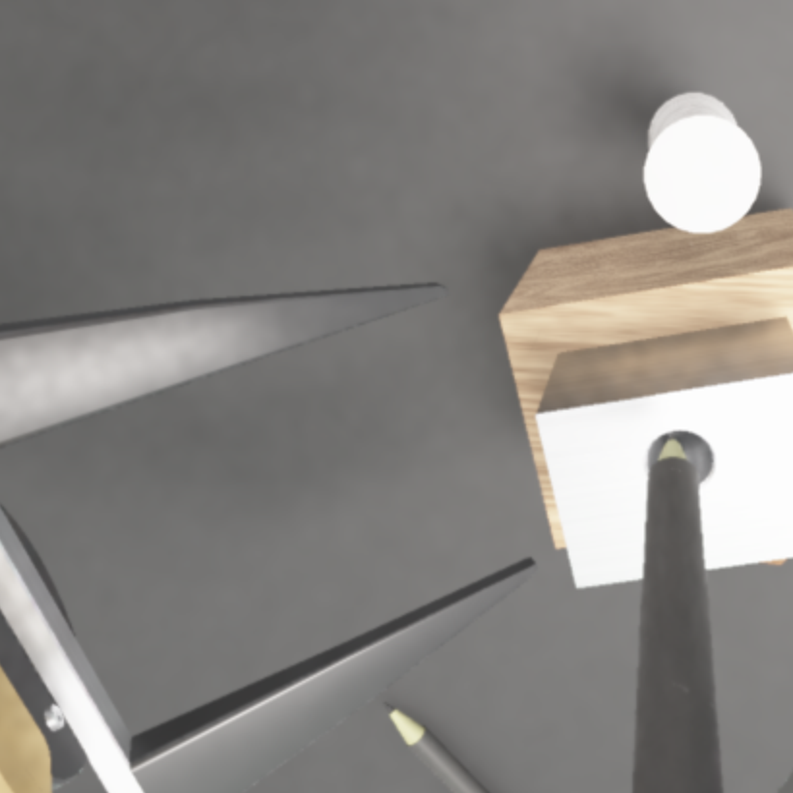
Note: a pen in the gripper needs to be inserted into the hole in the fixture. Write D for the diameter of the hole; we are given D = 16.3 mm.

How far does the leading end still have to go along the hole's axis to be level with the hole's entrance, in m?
0.0119 m

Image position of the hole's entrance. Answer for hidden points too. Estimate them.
[680, 462]

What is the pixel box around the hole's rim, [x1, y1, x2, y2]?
[646, 432, 713, 492]

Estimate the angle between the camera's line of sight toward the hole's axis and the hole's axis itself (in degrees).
26.2 deg

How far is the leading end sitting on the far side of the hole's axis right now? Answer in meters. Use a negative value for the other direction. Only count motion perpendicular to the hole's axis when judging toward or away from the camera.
-0.0125

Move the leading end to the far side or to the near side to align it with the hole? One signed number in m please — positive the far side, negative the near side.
0.0125

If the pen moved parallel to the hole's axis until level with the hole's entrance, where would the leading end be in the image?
[672, 415]

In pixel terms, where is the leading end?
[672, 436]

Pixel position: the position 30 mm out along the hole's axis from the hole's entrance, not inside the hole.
[681, 525]

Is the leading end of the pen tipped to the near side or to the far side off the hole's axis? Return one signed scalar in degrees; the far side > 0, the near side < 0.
0.2
